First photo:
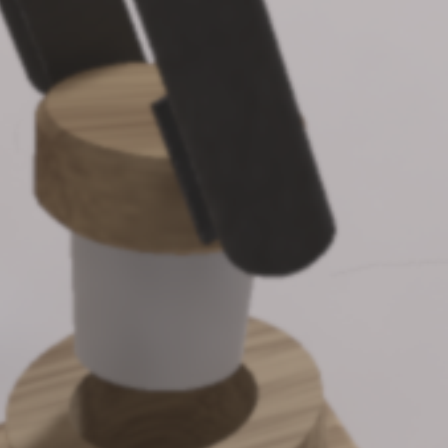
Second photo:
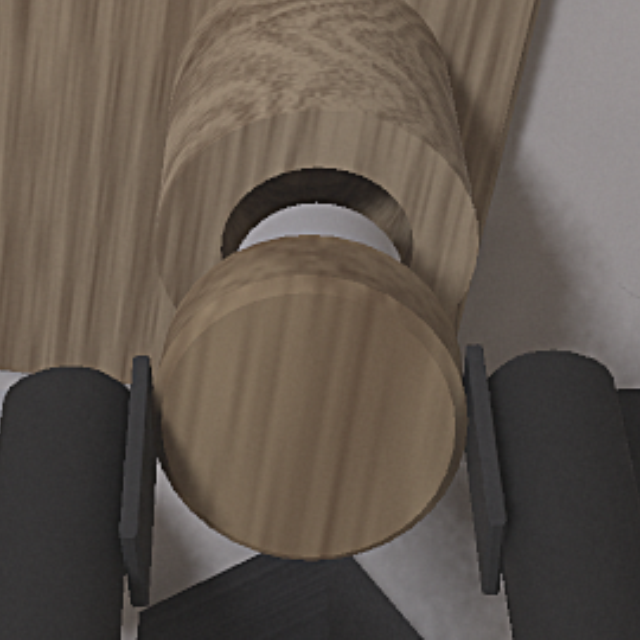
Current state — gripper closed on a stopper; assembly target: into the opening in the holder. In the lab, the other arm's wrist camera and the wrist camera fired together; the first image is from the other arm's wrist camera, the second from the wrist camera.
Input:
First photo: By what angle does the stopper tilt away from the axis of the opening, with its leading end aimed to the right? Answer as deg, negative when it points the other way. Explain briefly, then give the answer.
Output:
Leading end at [158, 350]
10 mm back along its center line: [163, 255]
If it were straight, that would be at [146, 263]
The difference has a component of 18.1 px to the right
At about 10.83 px/mm, that's 18.1 / 10.83 = 1.7 mm
Its rear end leans asin(1.7 / 10) = 10° that way, so its leading end points to the left
Answer: -10
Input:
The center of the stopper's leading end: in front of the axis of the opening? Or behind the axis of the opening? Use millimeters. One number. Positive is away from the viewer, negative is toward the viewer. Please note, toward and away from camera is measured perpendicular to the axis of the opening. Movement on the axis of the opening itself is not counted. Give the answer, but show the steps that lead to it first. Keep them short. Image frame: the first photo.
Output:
The first photo: leading end at [158, 350], opening at [163, 399]
The second photo: leading end at [317, 284], opening at [317, 248]
Let g be the gap along the axis, d the offset away from the first photo's camera, and s the offset to the right in the first photo
s ≈ 0.2 mm
In the first photo it looks 4.7 mm out along the axis: 0.8 g + 0.6 d = 4.7
In the second photo it looks -0.1 mm across the axis (right is positive): -0.91 d + 0.42 s = -0.1
Solving: g = 5.7 mm, d = 0.2 mm
Answer: +0.2
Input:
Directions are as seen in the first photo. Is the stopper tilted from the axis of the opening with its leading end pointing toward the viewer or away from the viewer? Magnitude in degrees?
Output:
8° toward
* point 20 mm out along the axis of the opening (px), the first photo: [139, 227]
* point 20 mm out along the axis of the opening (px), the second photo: [323, 392]
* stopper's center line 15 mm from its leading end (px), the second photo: [312, 365]
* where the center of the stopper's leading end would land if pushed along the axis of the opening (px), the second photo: [316, 246]
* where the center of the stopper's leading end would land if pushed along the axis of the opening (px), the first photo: [165, 398]
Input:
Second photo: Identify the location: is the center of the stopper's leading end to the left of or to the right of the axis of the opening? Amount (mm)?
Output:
0.1 mm left
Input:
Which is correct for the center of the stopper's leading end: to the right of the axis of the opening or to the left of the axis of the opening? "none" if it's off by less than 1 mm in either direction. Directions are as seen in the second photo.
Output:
none
